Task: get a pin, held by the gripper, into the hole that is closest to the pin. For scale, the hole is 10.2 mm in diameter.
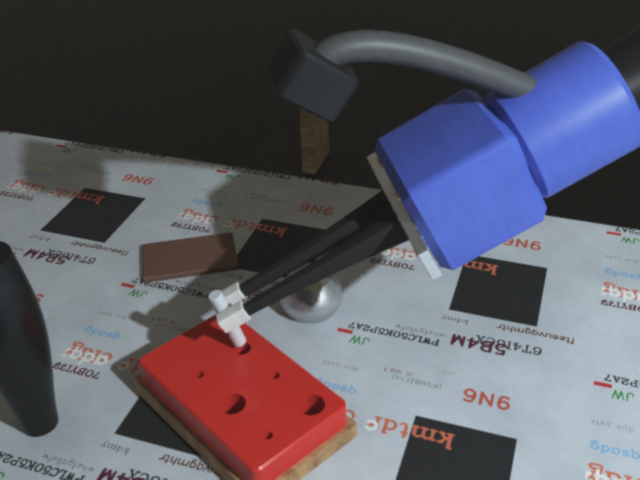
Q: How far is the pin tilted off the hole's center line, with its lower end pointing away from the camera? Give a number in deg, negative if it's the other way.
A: 1
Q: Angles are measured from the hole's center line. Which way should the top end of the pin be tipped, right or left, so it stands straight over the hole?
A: It should be tipped right.
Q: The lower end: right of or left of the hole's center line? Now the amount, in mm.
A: left, 0.7 mm
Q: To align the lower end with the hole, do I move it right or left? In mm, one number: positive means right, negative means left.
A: 0.7
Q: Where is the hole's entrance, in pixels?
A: (241, 348)
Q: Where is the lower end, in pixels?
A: (239, 342)
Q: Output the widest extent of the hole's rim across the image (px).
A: 18 px
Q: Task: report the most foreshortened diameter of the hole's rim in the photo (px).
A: 13 px
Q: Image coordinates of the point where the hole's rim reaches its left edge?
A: (232, 349)
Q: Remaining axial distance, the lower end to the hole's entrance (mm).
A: 3.5 mm
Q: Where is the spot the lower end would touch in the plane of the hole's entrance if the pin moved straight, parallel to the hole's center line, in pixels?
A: (240, 347)
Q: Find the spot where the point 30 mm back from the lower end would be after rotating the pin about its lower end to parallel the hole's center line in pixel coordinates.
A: (234, 301)
